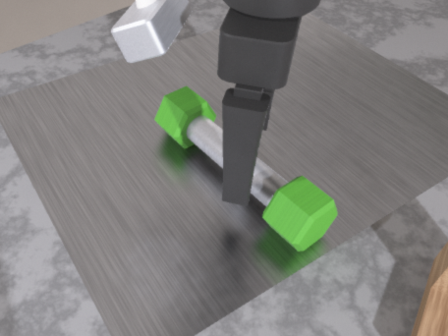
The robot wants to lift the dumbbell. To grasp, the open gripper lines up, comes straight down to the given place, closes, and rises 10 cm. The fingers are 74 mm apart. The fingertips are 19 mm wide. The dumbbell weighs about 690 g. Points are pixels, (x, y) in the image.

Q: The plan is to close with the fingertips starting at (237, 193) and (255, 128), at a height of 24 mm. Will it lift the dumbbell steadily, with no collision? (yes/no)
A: no
